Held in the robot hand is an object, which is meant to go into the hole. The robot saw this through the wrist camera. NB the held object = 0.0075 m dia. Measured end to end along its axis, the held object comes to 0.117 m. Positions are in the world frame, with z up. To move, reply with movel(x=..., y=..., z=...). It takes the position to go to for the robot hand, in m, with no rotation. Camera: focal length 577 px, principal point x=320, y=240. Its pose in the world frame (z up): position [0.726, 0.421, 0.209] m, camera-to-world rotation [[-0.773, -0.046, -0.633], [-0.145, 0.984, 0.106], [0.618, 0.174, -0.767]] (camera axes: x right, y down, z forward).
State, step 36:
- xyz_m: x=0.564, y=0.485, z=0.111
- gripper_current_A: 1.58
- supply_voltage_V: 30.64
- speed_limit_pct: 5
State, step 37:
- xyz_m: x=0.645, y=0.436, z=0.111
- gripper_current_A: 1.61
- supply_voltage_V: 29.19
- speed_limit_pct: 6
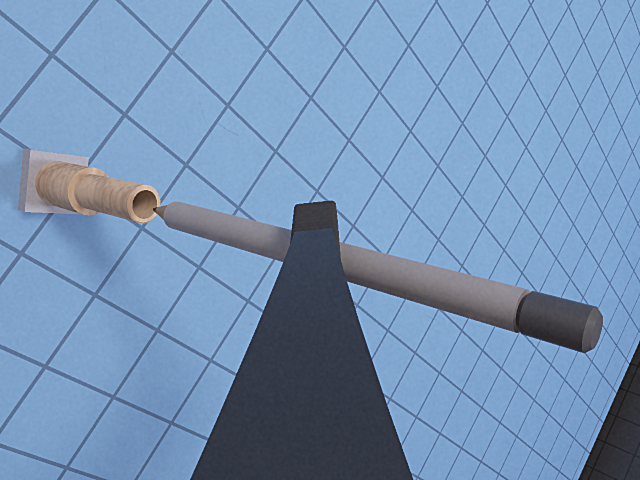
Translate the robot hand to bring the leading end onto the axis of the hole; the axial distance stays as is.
movel(x=0.645, y=0.435, z=0.111)
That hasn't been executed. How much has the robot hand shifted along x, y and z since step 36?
x=0.081, y=-0.049, z=0.000
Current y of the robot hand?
0.436
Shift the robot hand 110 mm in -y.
movel(x=0.645, y=0.326, z=0.111)
